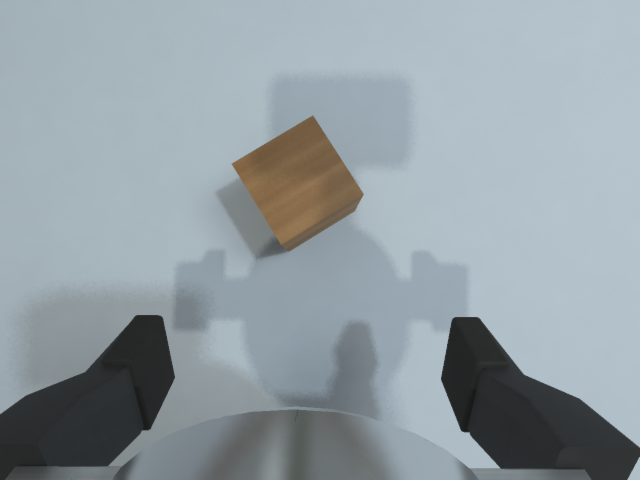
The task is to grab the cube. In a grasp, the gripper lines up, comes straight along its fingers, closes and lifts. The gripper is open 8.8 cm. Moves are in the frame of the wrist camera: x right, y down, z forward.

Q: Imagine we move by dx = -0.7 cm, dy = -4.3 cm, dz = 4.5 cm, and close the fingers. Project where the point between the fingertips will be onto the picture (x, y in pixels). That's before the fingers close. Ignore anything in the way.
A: (294, 220)

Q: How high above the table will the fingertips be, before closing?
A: 2.3 cm

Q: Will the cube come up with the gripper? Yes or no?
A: Yes

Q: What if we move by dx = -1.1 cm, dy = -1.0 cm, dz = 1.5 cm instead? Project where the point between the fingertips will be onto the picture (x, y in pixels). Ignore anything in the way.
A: (279, 308)

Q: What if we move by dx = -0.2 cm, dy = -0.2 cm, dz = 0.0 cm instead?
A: (301, 342)

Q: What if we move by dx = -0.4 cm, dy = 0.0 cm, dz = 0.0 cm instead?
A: (295, 349)

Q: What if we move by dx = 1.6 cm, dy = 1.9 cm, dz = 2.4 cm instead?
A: (352, 378)
